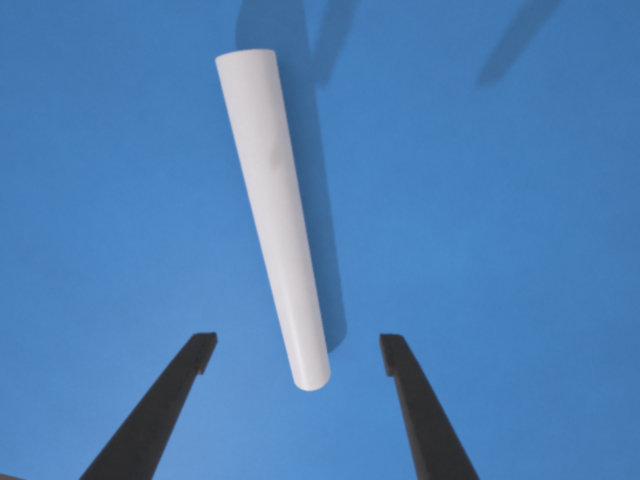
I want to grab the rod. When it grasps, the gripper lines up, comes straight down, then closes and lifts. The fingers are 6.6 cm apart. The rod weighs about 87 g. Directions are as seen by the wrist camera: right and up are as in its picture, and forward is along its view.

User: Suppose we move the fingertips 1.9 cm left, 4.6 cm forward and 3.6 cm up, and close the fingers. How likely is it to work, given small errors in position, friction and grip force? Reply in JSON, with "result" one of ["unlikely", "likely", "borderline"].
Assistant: {"result": "likely"}
